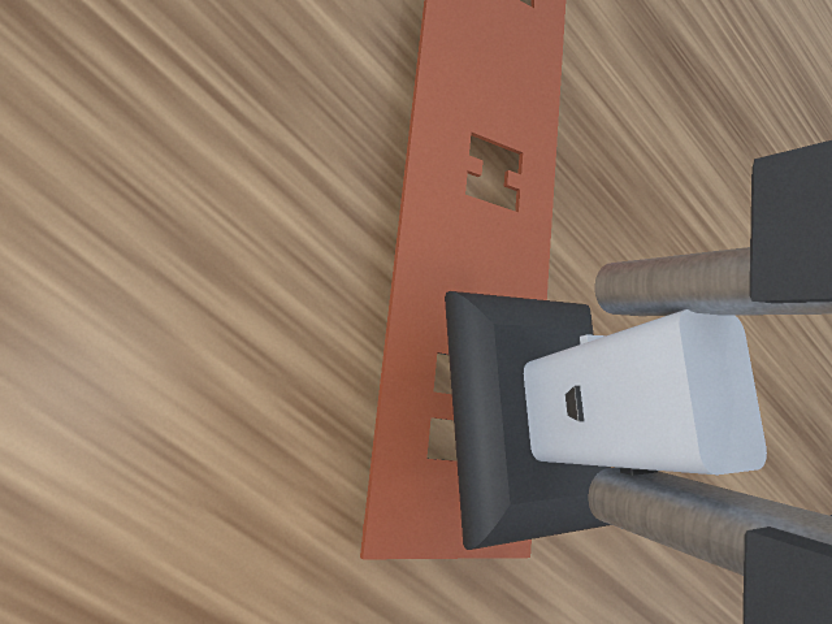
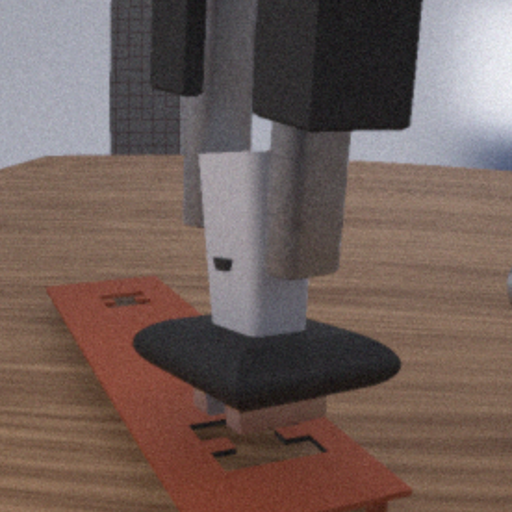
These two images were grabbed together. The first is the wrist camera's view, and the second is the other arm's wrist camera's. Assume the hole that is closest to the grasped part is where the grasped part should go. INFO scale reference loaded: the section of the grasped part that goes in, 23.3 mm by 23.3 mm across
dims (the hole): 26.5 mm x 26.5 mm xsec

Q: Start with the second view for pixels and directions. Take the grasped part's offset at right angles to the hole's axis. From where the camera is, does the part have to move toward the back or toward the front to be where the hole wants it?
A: back
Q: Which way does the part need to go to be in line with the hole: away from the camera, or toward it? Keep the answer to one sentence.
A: It needs to go away from the camera.
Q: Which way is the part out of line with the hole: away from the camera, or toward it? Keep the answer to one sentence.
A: It is out of line toward the camera.
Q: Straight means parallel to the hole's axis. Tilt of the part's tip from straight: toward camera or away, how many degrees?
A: Toward, 6°
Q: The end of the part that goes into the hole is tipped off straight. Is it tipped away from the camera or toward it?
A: toward
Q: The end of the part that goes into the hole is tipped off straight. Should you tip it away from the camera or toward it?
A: away
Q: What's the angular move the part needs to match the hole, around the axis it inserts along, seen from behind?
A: 7 degrees clockwise
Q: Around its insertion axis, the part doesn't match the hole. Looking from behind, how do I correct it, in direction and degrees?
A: Clockwise by 7°
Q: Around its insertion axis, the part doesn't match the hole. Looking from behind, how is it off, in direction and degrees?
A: Counter-clockwise by 7°
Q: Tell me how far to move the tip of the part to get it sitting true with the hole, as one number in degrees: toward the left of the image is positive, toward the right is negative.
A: 2°
